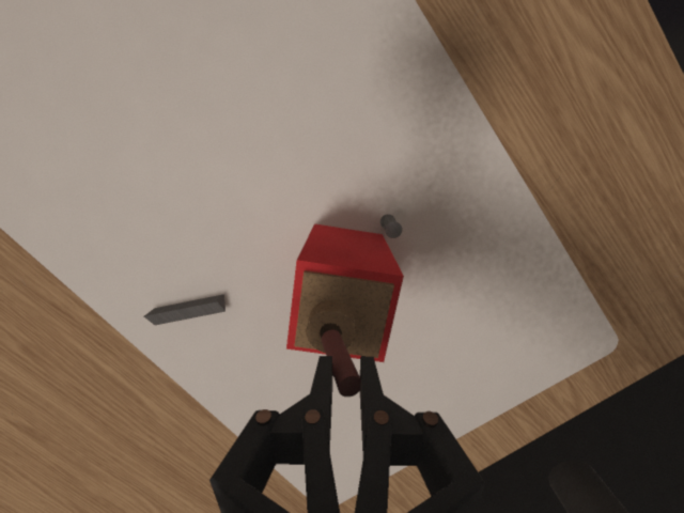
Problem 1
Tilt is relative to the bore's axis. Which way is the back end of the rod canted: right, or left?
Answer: It's canted right.
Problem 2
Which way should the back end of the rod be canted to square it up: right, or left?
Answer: It should be canted left.
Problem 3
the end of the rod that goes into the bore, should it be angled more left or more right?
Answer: right
